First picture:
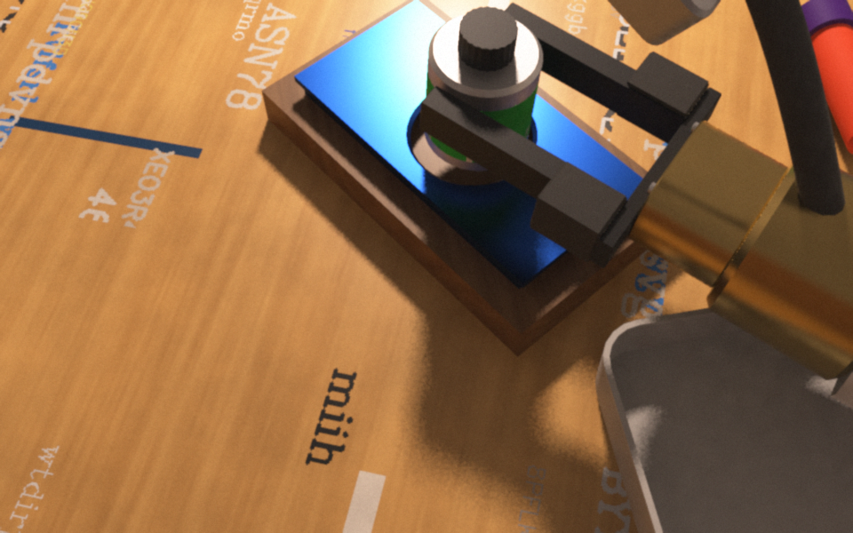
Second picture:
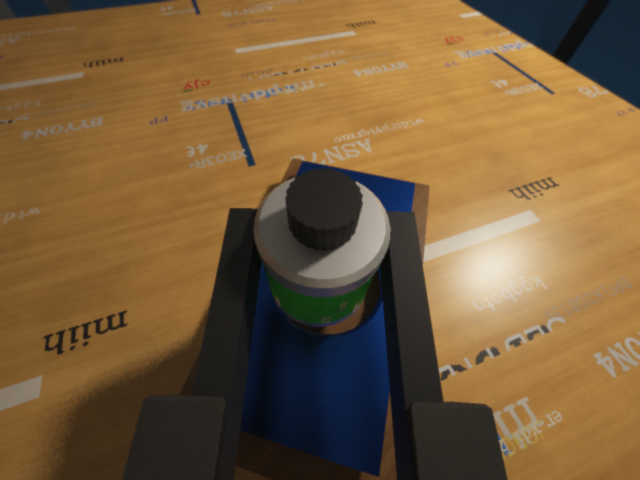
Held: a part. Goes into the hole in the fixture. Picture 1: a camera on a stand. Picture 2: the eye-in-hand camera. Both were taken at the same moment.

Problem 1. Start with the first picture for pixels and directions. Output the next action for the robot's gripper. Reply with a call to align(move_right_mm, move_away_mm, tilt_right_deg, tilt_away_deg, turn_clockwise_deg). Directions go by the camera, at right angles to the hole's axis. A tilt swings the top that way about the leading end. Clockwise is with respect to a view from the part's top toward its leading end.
align(-1.7, 6.1, -3, 1, 0)
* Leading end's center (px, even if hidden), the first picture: (475, 132)
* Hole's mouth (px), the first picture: (471, 133)
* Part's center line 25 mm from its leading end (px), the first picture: (480, 92)
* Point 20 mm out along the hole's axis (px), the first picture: (473, 102)
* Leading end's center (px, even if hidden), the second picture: (318, 279)
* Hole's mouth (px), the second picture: (327, 278)
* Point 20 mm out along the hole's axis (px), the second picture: (328, 259)
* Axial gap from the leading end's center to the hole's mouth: 8.1 mm
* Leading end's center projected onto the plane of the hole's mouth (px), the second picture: (318, 286)
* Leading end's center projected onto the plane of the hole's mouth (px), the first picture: (475, 144)
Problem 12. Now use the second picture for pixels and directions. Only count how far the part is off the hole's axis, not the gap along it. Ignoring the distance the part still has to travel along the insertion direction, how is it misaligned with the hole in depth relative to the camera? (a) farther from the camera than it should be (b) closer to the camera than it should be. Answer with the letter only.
b
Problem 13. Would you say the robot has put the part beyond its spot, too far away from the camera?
No
